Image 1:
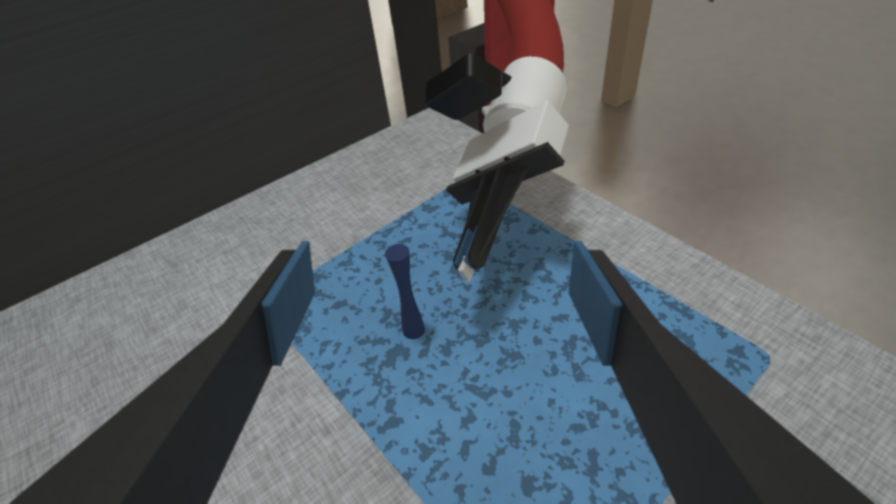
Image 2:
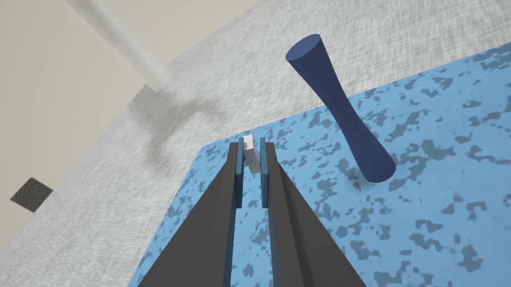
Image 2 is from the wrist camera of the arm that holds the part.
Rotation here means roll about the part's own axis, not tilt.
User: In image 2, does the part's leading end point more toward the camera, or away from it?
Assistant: Away
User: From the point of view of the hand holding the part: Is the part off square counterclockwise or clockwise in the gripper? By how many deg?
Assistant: 16° counterclockwise
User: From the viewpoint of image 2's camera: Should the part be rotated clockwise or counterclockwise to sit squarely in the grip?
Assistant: Clockwise
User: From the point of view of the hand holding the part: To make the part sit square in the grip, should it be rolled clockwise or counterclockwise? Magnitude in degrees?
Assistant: 16° clockwise
